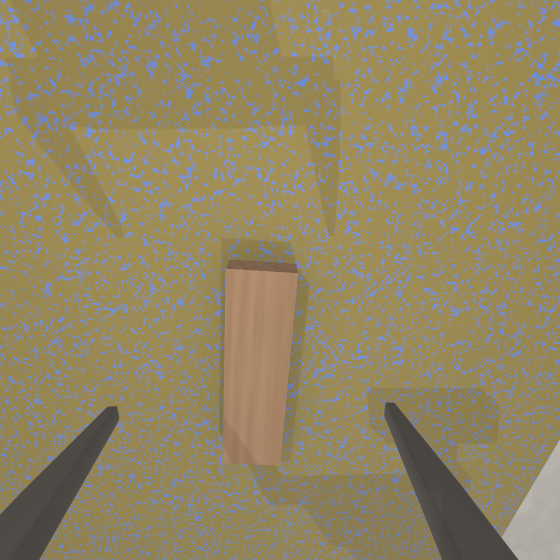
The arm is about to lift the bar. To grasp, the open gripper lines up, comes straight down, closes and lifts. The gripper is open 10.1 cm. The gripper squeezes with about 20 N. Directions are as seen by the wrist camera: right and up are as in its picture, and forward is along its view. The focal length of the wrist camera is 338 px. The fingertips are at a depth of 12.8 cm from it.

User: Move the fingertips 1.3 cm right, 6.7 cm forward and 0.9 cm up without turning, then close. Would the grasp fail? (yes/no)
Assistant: no

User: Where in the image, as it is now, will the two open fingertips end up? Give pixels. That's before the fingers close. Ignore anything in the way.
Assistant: [197, 351] and [372, 348]
